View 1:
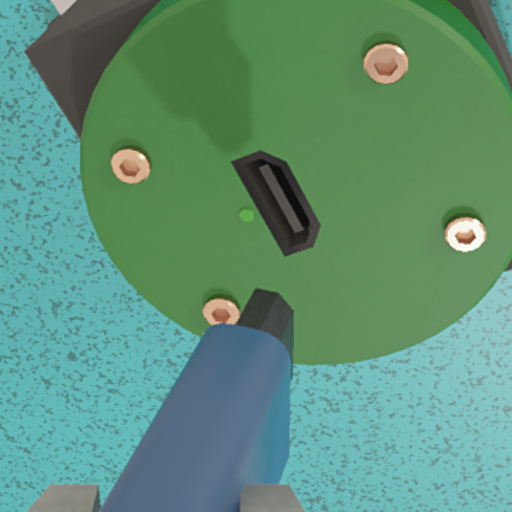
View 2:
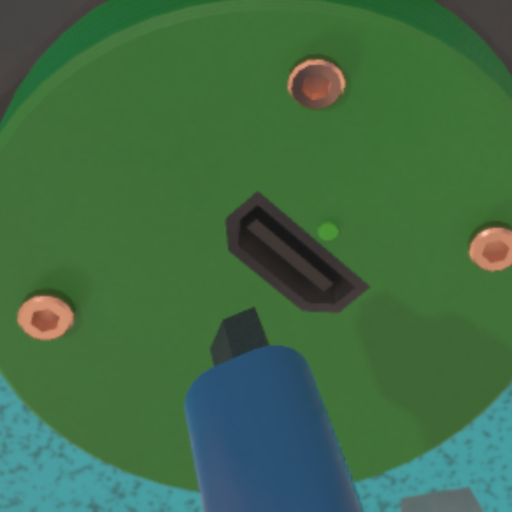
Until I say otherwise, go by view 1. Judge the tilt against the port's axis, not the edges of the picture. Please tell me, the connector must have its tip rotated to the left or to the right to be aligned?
To the left.

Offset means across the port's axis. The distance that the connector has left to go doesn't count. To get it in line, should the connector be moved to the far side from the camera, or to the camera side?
To the camera side, 4 mm.

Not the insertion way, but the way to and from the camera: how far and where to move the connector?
4 mm closer to the camera

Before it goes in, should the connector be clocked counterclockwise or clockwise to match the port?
counterclockwise

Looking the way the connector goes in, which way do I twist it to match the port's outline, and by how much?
Counterclockwise, 27°

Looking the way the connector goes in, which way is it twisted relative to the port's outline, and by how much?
Clockwise, 27°

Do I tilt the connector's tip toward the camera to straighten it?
No.

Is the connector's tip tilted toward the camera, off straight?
Yes.

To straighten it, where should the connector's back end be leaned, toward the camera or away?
It should be leaned toward the camera.

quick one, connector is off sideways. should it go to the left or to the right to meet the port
to the left
